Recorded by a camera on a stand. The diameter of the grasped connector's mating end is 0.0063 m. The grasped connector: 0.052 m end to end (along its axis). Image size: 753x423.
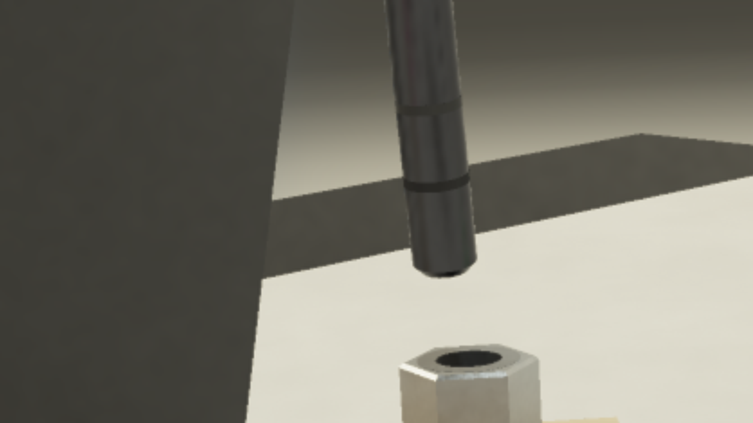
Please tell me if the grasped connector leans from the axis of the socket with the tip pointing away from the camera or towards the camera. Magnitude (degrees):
Away, 7.7°
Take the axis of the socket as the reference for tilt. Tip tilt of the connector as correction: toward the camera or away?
As correction, the tip should be tilted 7.7° toward the camera.
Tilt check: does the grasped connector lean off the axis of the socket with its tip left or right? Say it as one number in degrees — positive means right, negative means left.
2.5
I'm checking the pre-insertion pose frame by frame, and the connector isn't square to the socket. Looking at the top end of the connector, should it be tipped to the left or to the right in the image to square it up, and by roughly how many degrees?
To the right, about 2.5°
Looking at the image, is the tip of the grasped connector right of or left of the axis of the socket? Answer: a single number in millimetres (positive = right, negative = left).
-1.8
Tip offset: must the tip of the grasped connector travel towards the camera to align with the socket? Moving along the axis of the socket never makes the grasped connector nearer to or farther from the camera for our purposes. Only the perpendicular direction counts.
No
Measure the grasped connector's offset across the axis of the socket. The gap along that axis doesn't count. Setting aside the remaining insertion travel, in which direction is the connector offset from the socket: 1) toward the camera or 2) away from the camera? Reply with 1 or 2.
1
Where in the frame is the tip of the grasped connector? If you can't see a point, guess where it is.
(445, 270)
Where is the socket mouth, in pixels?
(468, 359)
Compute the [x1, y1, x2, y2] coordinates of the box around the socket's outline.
[435, 350, 502, 367]
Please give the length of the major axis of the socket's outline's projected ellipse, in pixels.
67 px
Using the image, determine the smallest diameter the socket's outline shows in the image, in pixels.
17 px
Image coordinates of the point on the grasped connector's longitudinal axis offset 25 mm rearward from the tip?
(420, 19)
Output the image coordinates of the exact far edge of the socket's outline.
(468, 351)
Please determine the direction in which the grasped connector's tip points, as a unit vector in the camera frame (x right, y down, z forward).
[0.09, 0.94, 0.34]
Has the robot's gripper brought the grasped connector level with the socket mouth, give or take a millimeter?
No
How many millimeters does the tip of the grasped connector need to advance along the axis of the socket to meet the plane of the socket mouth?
10.4 mm
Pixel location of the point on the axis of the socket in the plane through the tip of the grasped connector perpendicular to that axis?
(463, 258)
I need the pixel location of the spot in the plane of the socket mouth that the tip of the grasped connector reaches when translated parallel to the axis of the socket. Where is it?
(451, 373)
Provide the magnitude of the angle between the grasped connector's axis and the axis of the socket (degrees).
8.1°
